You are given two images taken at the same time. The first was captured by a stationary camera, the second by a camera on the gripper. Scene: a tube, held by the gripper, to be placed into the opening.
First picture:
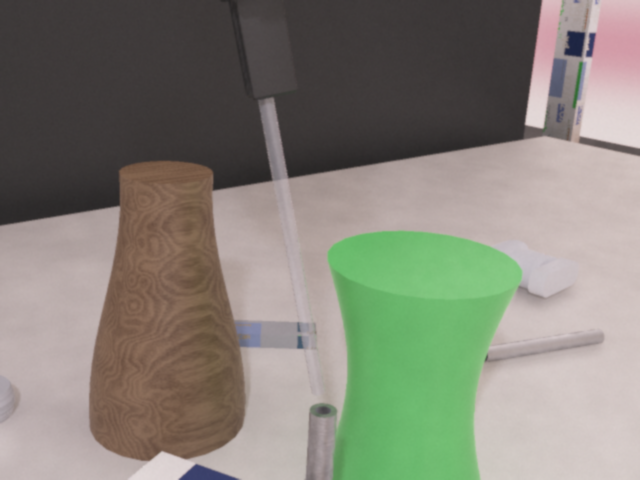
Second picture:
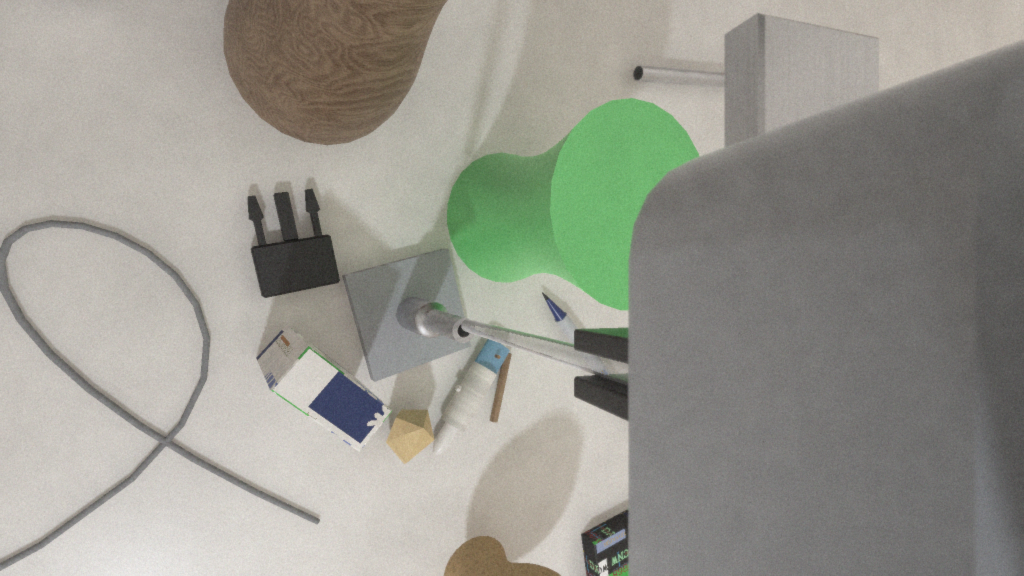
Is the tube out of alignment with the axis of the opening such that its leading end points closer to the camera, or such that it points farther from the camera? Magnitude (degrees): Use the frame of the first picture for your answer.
0°

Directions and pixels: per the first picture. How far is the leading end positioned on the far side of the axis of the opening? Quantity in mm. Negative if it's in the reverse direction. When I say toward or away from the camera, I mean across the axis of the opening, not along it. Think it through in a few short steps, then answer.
The first picture: leading end at (318, 392), opening at (323, 410)
The second picture: leading end at (467, 325), opening at (464, 330)
Let g be the gap along the axis, d the offset away from the first picture's camera, and s the offset to the right in the first picture
s ≈ -2.1 mm
In the first picture it looks 6.3 mm out along the axis: 0.86 g + 0.51 d = 6.3
In the second picture it looks -2.3 mm across the axis (down is positive): -1.0 d - 0.03 s = -2.3
Solving: g = 5.9 mm, d = 2.4 mm
Answer: 2.4

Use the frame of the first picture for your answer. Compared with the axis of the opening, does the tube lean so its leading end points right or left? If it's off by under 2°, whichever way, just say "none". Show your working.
Leading end at (318, 392)
50 mm back along its center line: (295, 262)
If it were straight, that would be at (326, 261)
The difference has a component of 31.1 px left
At about 2.94 px/mm, that's 31.1 / 2.94 = 10.6 mm
Its back end leans asin(10.6 / 50) = 12° that way, so its leading end points right
Answer: right

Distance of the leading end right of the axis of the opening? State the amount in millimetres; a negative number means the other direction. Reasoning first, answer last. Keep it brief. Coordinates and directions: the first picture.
Leading end at (318, 392), opening at (323, 410)
Gap along the axis ≈ 5.9 mm
Pushed straight in, it lands at (317, 406)
Its miss has a component of 5.9 px left
Scale that way ≈ 2.77 px/mm
Offset = 5.9 / 2.77 = 2.1 mm
Answer: -2.1

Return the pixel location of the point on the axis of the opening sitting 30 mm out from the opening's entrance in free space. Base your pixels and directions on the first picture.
(328, 334)

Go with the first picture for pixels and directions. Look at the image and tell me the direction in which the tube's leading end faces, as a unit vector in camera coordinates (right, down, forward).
[0.16, 0.94, 0.30]

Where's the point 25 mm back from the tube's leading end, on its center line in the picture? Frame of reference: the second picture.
(484, 330)

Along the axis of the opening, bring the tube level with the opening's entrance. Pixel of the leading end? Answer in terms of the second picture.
(461, 323)
